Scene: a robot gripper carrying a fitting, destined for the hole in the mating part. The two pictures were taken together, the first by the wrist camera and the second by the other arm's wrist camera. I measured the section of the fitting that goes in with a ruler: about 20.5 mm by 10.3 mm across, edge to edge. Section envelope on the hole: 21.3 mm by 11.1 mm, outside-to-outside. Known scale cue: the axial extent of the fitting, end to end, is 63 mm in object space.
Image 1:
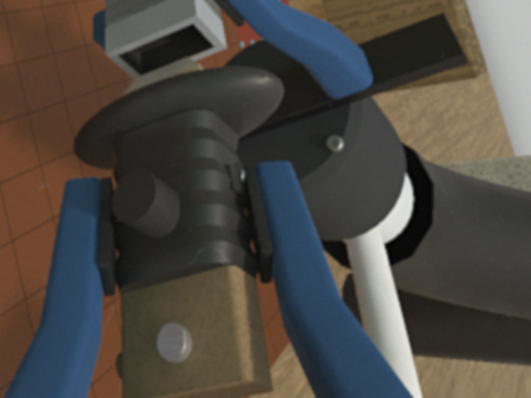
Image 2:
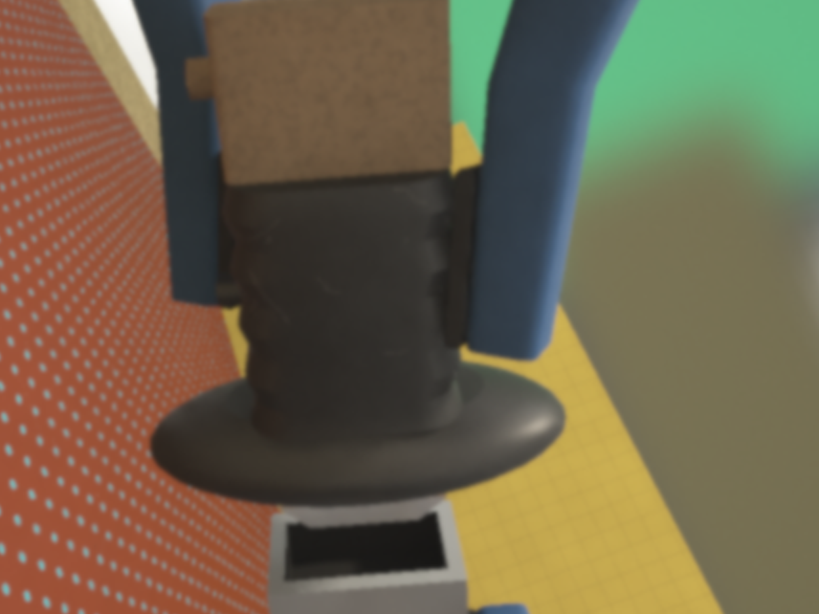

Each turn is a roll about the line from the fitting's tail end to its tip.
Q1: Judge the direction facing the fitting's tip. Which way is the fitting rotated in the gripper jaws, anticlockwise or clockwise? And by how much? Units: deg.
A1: clockwise, 28°

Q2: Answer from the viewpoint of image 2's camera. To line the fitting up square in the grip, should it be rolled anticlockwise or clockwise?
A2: clockwise
